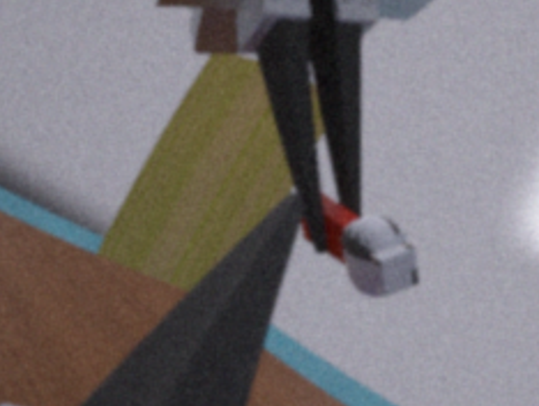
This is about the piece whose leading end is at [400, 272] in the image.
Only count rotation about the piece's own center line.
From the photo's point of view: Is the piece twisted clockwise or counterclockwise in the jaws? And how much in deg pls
counterclockwise, 10°
